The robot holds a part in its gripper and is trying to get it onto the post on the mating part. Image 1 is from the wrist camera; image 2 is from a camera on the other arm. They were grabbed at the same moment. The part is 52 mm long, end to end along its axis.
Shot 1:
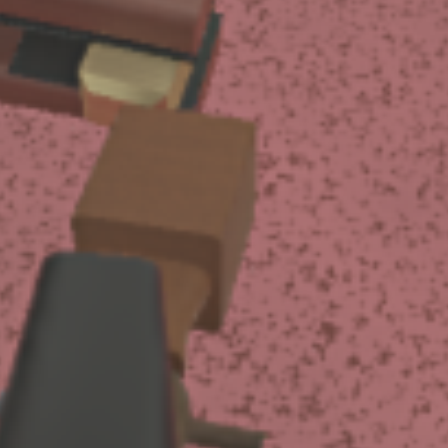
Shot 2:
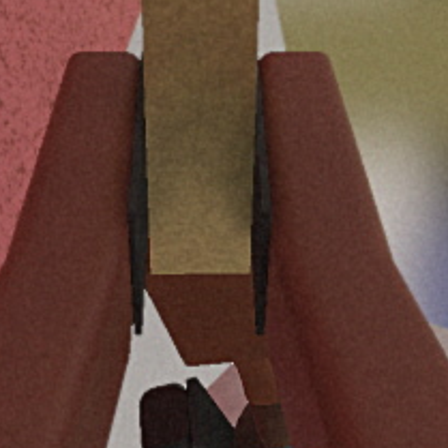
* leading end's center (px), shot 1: [189, 161]
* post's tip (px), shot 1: [120, 115]
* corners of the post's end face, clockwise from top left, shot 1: [88, 91], [151, 108], [151, 139], [91, 123]
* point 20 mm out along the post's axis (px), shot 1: [59, 274]
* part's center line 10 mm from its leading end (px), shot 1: [166, 225]
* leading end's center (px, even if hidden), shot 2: [202, 215]
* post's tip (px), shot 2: [199, 248]
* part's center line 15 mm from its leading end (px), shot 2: [241, 301]
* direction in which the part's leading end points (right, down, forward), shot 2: [-0.31, -0.80, -0.52]
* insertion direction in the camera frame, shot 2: [0.00, -0.86, -0.52]
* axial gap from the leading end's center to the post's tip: 3 mm
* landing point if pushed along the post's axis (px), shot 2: [203, 192]
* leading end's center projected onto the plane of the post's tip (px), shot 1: [199, 134]
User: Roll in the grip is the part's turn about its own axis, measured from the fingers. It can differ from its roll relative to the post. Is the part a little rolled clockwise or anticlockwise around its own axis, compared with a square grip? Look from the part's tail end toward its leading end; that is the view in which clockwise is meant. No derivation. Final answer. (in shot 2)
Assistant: anticlockwise
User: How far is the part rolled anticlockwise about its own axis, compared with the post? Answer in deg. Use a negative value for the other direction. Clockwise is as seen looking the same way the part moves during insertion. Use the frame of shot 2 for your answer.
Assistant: 9
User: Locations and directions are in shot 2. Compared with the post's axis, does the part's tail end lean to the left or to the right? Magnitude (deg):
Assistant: 18° right
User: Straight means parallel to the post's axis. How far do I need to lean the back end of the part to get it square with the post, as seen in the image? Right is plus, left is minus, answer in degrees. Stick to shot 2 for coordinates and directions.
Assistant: -18°
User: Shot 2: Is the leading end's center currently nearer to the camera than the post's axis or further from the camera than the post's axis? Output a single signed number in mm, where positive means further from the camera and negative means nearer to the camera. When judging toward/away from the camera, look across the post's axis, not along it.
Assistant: 9
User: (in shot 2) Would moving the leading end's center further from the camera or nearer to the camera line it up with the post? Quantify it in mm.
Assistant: 9 mm nearer
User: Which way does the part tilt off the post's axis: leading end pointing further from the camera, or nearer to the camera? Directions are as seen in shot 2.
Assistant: nearer
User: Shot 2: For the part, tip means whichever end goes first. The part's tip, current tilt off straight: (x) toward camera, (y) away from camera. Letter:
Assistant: x
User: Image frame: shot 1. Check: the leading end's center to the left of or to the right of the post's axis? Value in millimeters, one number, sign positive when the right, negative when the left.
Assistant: 9
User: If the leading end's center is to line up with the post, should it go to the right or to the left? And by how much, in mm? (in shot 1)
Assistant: 9 mm left
